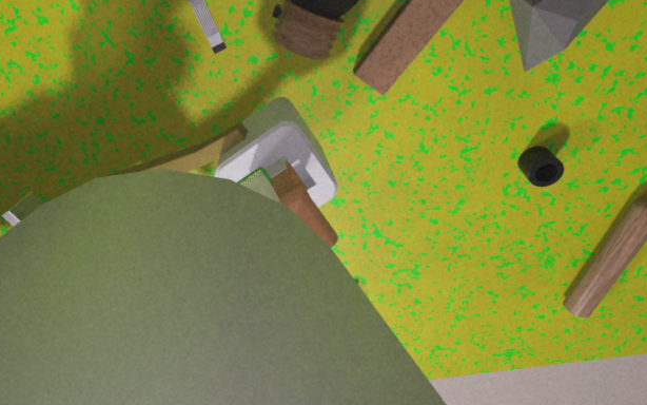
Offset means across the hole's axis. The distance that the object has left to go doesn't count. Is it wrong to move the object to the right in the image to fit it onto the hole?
No
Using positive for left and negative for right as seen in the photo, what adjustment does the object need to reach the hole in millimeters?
-5.8 mm
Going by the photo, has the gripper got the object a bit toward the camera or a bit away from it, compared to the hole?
A bit toward the camera, 3.8 mm.
